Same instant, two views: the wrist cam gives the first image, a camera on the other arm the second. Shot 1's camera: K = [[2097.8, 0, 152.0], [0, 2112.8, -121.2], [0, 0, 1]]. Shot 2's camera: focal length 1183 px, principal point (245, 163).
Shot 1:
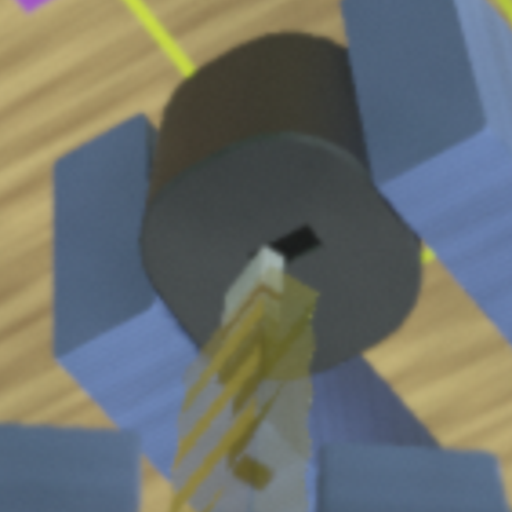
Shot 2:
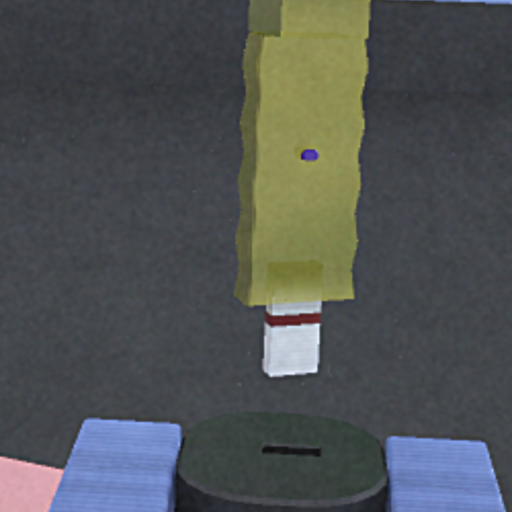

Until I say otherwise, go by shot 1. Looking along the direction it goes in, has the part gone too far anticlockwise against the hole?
Yes
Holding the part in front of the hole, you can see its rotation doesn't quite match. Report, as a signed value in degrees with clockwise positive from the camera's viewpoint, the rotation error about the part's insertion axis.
-23 degrees
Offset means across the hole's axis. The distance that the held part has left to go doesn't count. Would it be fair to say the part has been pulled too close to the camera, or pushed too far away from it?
pulled
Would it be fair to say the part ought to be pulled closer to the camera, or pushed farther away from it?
pushed
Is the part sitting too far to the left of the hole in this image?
Yes
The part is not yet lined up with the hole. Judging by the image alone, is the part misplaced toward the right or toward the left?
Toward the left
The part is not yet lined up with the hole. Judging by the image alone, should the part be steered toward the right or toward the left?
Toward the right
